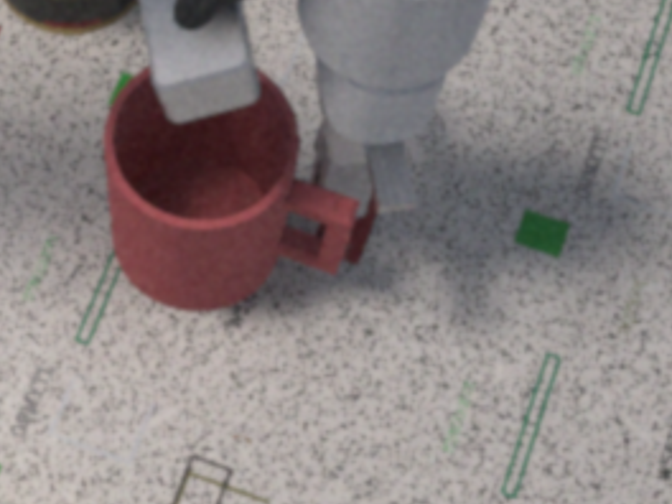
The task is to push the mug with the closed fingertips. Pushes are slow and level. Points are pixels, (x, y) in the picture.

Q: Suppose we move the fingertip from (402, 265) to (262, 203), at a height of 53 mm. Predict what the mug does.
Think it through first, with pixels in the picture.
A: In the picture, it goes mostly left.
The center of mass is at (211, 201). Projected to the push's height, it's at (213, 178).
The push's line passes through the center of mass.
Pushing left, through the center of mass, slides it with almost no turn.
Answer: It slides along with almost no turn.
